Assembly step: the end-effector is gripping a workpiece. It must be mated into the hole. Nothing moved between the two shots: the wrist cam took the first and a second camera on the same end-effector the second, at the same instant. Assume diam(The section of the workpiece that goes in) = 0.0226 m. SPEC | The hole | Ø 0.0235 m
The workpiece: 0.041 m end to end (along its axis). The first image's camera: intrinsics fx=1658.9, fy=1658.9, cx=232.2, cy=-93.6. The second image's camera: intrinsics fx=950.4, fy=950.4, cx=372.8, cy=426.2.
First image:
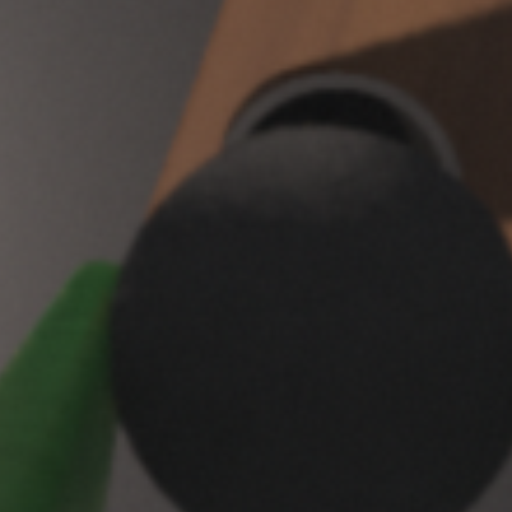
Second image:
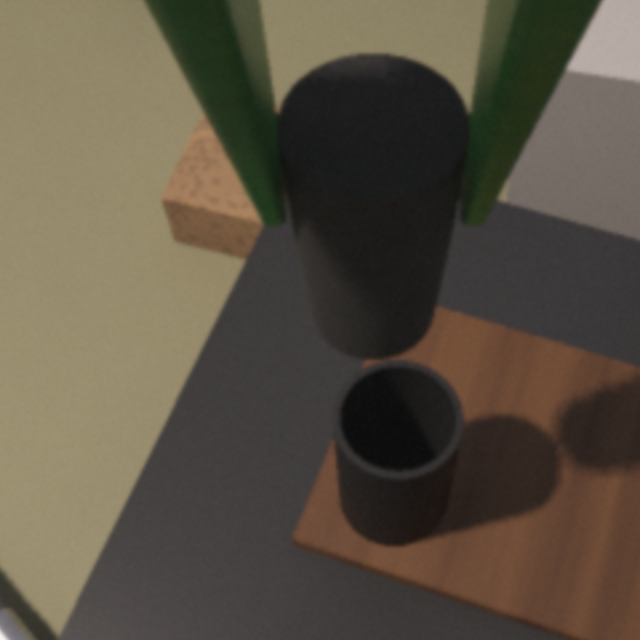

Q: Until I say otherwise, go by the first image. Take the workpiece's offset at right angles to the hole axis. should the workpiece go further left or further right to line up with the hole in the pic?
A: further right
